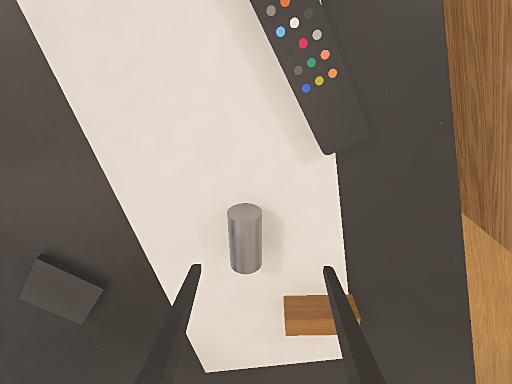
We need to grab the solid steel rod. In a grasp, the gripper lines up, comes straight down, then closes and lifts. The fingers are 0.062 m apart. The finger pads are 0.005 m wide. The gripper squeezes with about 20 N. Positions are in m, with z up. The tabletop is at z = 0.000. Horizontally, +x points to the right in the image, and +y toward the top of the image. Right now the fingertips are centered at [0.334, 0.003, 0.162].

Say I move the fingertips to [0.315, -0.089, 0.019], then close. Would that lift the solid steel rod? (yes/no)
yes

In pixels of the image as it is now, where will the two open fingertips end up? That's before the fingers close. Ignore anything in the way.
[218, 240] and [273, 241]

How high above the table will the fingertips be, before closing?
0.019 m
